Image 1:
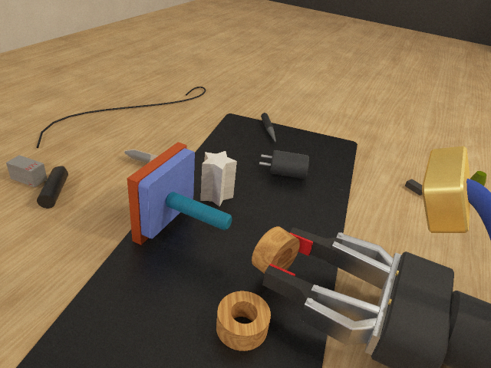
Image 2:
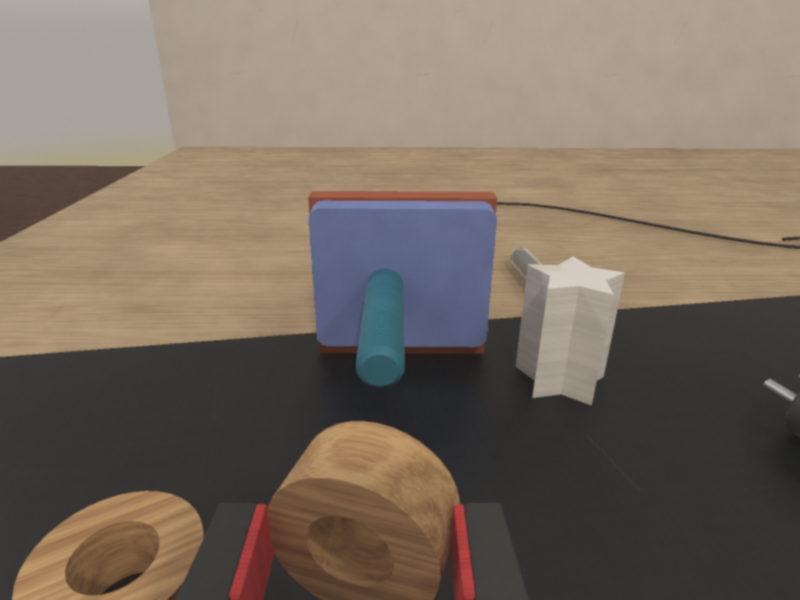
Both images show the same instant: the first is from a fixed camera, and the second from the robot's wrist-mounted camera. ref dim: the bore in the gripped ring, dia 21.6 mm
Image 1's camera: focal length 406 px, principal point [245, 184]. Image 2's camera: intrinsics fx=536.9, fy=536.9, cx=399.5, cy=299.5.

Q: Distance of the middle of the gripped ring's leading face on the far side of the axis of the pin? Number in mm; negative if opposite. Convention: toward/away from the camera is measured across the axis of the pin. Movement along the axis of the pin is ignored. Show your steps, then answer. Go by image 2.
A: Image 2: leading end at [379, 488], pin at [380, 370]
Image 1: leading end at [267, 246], pin at [229, 223]
Let g be the gap along the axis, d the offset away from image 2's camera, and s the offset to the right in image 2
s ≈ 1.5 mm
In image 2 it looks 30.5 mm out along the axis: 0.56 g + 0.83 d - 0.01 s = 30.5
In image 1 it looks 40.9 mm out along the axis: 0.95 g + 0.21 d + 0.24 s = 40.9
Solving: g = 40.6 mm, d = 9.4 mm
Answer: +9.4
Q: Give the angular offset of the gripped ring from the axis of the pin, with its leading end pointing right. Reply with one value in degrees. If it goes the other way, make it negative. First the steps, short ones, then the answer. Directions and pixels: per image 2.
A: Leading end at [379, 488]
20 mm back along its center line: [349, 550]
If it were straight, that would be at [376, 555]
The difference has a component of 26.7 px left
At about 4.39 px/mm, that's 26.7 / 4.39 = 6.1 mm
Its back end leans asin(6.1 / 20) = 18° that way, so its leading end points right
Answer: +18
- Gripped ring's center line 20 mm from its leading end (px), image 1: [284, 258]
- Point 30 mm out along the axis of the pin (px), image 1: [257, 235]
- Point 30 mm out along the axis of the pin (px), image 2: [376, 432]
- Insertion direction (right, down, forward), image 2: [0.00, -0.44, 0.90]
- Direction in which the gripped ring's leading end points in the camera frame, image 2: [0.30, -0.41, 0.86]
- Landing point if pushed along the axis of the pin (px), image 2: [383, 395]
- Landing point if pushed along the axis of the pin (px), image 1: [228, 230]
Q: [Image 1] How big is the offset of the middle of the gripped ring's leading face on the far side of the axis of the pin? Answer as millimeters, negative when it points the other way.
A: +7.4
